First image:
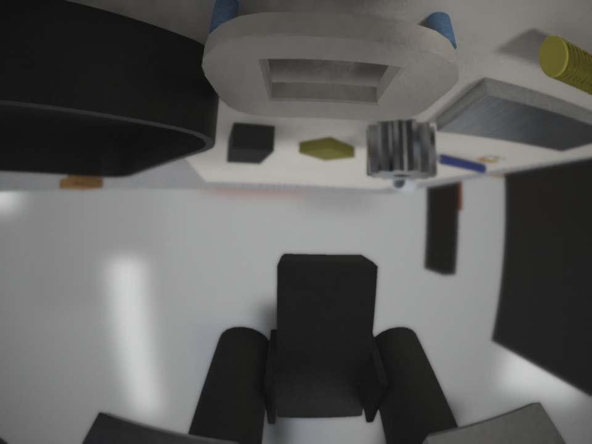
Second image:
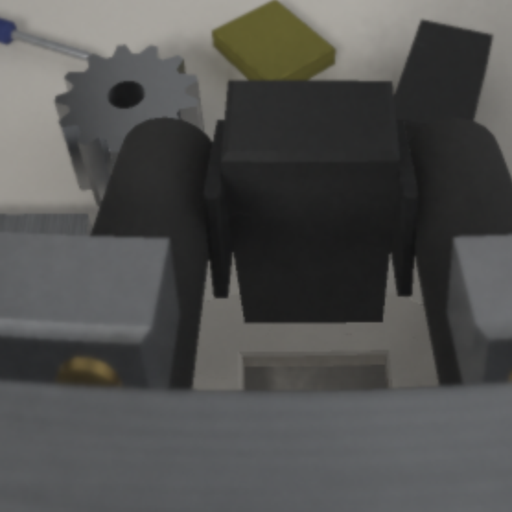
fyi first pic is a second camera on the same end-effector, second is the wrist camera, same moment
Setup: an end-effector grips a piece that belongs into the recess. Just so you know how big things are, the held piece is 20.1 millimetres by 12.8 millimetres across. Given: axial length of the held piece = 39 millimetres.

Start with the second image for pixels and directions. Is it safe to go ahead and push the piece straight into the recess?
Yes. It's lined up and straight, so guide it straight in.
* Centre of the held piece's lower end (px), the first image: (325, 257)
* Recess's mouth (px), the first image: (328, 84)
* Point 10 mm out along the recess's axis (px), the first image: (329, 125)
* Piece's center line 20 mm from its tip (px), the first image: (322, 342)
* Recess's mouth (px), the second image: (315, 402)
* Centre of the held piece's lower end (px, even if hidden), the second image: (312, 288)
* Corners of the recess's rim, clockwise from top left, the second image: (241, 354), (386, 352), (395, 450), (240, 453)
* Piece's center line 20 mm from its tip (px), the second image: (311, 210)
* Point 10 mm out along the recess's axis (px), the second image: (314, 380)
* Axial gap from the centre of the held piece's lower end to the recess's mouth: 38.7 mm
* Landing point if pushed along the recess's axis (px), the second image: (316, 393)
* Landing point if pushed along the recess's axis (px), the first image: (327, 87)
